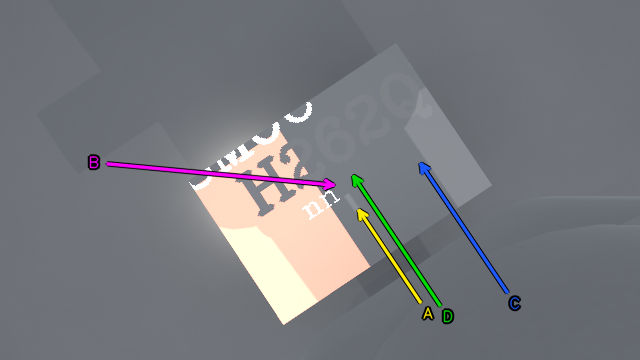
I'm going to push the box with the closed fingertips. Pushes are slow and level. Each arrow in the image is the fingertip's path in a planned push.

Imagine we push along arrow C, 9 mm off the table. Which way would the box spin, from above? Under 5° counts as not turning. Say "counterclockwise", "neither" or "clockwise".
counterclockwise
